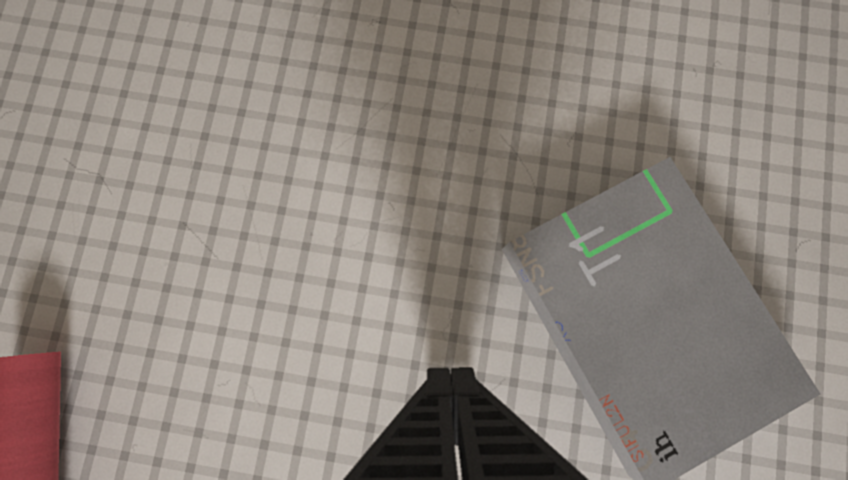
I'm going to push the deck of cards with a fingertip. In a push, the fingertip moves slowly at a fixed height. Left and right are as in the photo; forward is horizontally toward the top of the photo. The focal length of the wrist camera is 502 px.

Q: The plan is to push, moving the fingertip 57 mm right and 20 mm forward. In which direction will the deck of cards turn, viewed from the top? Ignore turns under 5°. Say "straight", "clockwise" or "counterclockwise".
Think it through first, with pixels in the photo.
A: The push goes from (450, 391) to (624, 327).
In the photo, it goes mostly right.
The center of mass is at (649, 316).
The push's line passes through the center of mass.
Pushing right, through the center of mass, slides it with almost no turn.
Answer: straight

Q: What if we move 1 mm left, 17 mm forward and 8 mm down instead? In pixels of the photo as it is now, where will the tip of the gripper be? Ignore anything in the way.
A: (446, 337)

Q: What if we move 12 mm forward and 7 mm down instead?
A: (449, 351)

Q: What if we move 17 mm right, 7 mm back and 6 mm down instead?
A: (501, 410)

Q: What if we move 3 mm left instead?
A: (440, 391)

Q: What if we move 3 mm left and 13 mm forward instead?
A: (439, 350)
